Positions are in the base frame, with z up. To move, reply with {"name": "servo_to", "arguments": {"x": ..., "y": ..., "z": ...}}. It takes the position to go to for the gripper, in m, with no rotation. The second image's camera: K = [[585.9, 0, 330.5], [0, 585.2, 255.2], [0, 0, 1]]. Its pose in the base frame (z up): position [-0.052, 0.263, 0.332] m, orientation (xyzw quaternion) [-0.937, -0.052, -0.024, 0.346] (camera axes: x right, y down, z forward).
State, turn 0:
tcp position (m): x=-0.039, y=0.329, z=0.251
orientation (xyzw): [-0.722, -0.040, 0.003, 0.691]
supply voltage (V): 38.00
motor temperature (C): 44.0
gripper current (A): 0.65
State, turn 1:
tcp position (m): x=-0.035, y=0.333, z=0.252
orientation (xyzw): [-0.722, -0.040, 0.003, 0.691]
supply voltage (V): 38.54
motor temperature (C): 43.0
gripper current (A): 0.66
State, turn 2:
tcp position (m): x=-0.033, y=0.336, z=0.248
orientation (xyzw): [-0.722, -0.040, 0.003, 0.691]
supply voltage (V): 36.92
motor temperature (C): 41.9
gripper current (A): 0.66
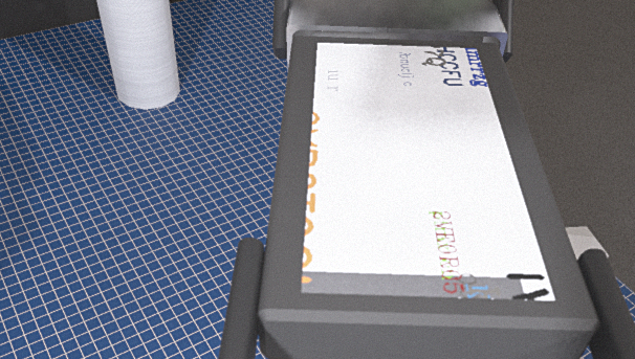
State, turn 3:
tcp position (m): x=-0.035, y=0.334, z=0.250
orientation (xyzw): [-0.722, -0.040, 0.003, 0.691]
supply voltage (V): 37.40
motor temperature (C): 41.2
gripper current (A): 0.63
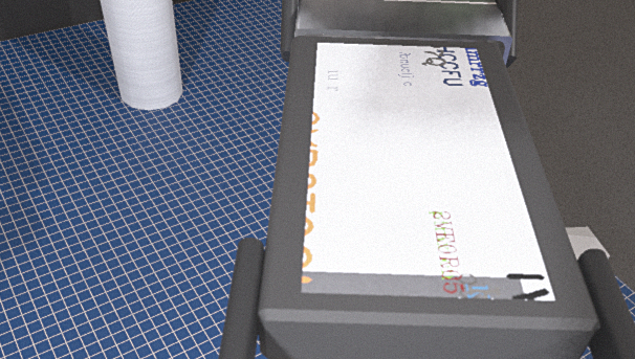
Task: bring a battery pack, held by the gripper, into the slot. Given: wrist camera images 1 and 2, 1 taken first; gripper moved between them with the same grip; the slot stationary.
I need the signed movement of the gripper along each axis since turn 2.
x=-0.002, y=-0.002, z=0.002
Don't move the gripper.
{"name": "servo_to", "arguments": {"x": -0.035, "y": 0.334, "z": 0.250}}
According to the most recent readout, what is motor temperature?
41.2 C
